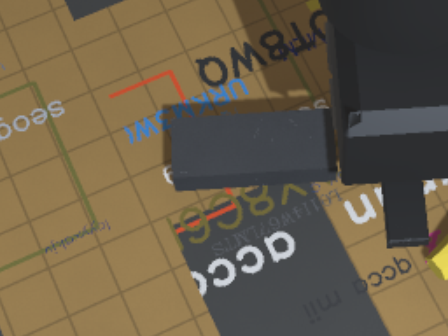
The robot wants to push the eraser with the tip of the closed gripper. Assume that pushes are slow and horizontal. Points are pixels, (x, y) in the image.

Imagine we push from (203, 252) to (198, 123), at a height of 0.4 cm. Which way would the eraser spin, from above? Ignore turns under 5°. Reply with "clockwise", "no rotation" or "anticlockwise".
clockwise
